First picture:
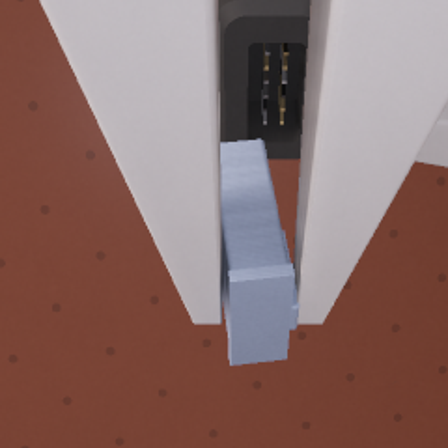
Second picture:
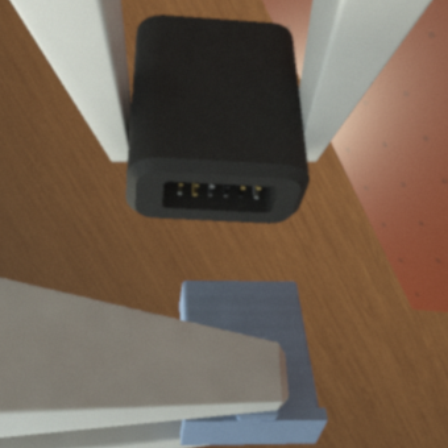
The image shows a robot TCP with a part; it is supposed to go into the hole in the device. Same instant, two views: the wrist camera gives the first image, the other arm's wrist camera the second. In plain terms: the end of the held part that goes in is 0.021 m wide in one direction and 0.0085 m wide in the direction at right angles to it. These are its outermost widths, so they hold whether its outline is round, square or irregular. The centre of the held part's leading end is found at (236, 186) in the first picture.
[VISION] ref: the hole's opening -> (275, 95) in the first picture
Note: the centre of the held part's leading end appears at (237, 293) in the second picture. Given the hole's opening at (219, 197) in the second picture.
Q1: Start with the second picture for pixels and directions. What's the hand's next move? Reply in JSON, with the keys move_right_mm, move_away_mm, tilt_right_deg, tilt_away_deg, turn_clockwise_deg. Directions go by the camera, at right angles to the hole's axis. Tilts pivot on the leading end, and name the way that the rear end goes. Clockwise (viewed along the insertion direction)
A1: {"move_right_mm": -2.9, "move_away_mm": -7.0, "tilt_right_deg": -3, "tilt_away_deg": 7, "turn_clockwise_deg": 0}

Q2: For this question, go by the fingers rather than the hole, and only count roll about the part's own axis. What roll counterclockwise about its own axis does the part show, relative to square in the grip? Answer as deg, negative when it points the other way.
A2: 0
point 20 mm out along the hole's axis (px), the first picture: (277, 184)
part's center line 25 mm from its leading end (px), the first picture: (258, 314)
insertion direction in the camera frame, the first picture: [0.00, -0.84, 0.55]
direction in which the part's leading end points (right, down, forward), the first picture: [-0.14, -0.85, 0.51]
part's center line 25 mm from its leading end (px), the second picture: (251, 423)
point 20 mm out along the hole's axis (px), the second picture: (221, 292)
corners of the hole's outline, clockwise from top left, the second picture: (164, 180), (279, 187), (270, 213), (161, 207)
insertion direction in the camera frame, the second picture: [0.00, -0.82, 0.57]
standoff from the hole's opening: 17 mm
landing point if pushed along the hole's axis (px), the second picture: (234, 216)
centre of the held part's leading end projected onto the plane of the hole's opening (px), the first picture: (236, 113)

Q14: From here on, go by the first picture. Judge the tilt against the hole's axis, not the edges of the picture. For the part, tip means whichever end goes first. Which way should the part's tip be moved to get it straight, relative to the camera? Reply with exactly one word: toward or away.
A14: away

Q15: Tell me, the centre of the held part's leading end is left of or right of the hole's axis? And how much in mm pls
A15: left, 7 mm

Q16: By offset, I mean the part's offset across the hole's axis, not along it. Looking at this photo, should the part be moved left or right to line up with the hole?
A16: It should be moved right.
